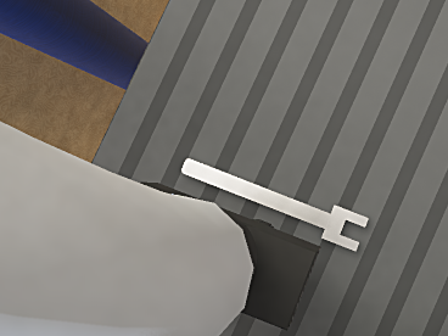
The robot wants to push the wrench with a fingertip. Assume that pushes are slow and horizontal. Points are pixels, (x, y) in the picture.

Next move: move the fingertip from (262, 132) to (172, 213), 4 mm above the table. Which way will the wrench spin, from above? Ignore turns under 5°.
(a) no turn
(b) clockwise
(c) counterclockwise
c
